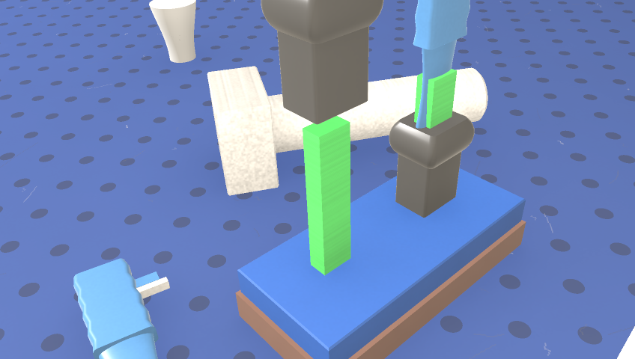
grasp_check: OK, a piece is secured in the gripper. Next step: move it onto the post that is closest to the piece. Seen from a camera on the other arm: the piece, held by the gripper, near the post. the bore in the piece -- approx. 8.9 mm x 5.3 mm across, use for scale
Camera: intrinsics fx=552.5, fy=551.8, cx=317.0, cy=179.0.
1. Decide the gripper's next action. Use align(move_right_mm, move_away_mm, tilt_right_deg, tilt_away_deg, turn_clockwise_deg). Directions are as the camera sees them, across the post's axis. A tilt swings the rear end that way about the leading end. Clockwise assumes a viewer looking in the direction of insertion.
align(0.0, 0.0, 0, 0, 0)
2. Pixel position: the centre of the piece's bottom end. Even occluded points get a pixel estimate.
(325, 104)
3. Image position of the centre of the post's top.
(326, 125)
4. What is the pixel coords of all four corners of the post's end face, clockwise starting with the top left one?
(302, 128), (333, 114), (350, 122), (319, 137)
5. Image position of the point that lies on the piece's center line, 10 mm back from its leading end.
(324, 57)
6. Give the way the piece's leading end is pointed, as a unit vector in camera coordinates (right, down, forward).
[0.04, 0.82, 0.57]
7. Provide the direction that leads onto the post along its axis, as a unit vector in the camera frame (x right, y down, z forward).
[0.04, 0.82, 0.57]
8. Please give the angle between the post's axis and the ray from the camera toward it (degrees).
61°
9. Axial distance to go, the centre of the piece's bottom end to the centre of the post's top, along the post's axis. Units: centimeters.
0.47 cm
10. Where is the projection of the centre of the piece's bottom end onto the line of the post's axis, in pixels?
(325, 104)
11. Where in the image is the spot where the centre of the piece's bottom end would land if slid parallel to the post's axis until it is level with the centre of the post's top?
(326, 125)
